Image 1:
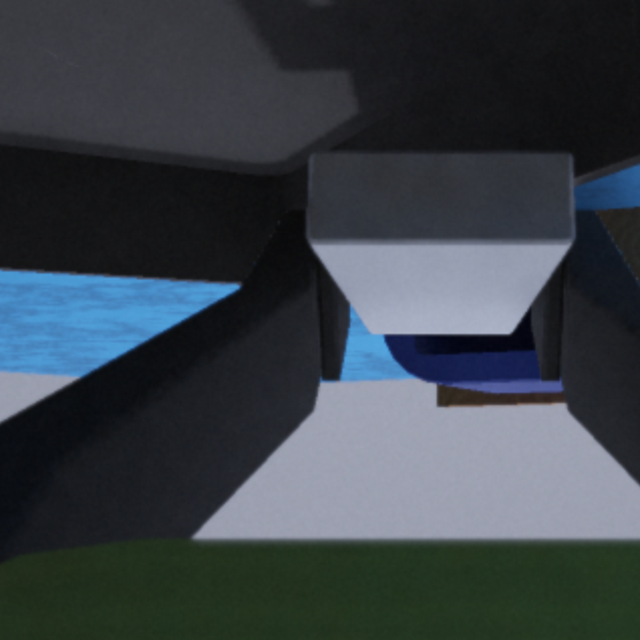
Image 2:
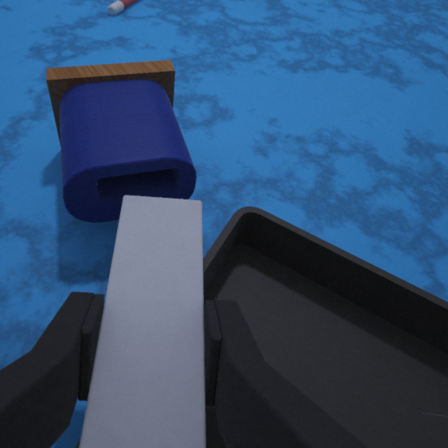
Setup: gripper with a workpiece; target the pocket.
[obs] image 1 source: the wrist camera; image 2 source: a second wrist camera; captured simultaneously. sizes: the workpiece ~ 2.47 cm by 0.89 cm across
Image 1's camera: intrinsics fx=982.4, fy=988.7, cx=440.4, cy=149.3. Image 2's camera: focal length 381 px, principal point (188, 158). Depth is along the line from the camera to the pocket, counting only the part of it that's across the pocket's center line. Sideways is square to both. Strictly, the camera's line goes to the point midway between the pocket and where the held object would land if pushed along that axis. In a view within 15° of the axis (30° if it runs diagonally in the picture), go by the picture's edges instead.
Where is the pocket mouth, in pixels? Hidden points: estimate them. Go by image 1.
(486, 320)
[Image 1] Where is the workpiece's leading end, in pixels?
(440, 307)
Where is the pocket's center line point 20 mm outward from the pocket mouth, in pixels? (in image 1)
(458, 307)
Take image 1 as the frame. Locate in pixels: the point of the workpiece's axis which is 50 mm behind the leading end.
(440, 255)
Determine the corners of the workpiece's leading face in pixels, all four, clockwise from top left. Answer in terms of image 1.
(369, 281), (512, 281), (513, 334), (368, 334)
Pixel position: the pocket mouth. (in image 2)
(139, 184)
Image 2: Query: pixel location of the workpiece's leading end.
(162, 205)
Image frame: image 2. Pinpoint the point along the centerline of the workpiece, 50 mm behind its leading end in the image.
(148, 379)
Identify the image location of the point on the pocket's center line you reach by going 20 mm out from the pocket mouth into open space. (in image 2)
(150, 234)
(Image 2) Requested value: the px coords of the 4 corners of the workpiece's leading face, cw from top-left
(123, 194), (202, 199), (199, 216), (123, 211)
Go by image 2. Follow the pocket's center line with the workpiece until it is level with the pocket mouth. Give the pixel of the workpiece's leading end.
(156, 185)
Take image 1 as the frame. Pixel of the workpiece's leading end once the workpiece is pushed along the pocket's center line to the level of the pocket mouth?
(454, 313)
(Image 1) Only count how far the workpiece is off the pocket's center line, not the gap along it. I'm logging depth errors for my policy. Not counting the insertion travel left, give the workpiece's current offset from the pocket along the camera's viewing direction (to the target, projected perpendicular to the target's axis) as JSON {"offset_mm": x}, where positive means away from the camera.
{"offset_mm": 6}
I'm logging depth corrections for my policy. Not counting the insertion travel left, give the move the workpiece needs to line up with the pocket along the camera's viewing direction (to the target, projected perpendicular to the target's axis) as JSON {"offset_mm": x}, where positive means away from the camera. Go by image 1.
{"offset_mm": -6}
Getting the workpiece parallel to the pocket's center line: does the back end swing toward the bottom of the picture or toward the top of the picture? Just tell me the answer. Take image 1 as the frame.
Down
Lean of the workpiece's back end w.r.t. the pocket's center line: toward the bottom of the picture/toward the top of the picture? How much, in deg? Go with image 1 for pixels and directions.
Up, 6.7 deg
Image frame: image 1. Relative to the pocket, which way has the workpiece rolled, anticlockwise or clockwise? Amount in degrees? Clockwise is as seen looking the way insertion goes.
Clockwise, 1.2 deg
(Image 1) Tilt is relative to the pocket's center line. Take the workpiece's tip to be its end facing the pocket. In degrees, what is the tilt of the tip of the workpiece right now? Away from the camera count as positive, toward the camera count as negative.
+13.9°
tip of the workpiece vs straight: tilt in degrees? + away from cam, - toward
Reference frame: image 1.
+13.9°
